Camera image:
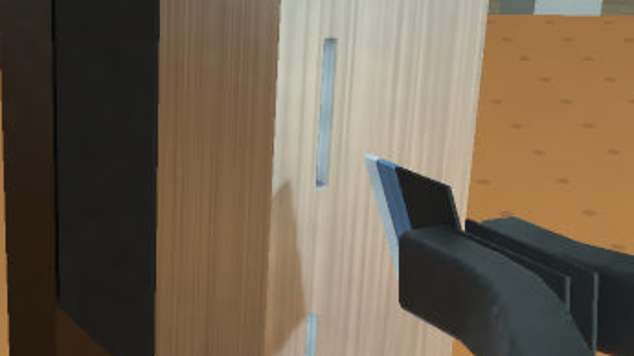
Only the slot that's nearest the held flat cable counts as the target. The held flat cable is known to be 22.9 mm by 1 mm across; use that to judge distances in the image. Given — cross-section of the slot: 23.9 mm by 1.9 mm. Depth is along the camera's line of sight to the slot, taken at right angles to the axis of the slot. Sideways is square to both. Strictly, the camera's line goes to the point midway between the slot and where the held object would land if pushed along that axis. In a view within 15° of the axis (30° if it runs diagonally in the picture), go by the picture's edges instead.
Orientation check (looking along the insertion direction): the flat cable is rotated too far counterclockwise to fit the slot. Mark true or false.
True
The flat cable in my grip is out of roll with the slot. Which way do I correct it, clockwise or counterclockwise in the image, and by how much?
Clockwise, by 15°.
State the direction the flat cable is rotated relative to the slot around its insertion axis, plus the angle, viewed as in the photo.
counterclockwise, 15°
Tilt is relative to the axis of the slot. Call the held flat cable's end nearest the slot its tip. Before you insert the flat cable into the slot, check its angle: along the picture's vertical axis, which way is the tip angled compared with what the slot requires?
Down
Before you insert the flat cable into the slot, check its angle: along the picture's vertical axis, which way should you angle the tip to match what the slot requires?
Up
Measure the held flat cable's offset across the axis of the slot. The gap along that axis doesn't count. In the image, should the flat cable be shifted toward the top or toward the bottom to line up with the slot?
Toward the top
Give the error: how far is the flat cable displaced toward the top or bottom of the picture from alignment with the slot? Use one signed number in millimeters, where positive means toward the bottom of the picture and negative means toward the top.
+9.8 mm
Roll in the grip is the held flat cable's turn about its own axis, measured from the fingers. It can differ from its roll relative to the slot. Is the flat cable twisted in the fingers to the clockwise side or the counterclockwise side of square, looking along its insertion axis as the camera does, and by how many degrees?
the counterclockwise side, 15 degrees
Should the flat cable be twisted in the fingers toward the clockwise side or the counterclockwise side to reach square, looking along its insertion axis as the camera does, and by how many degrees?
the clockwise side, 15 degrees
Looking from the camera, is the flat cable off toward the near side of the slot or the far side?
Far side
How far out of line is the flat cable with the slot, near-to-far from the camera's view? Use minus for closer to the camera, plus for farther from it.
+6.6 mm
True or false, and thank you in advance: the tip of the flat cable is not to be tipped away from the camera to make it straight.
True
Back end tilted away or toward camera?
toward
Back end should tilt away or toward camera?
away
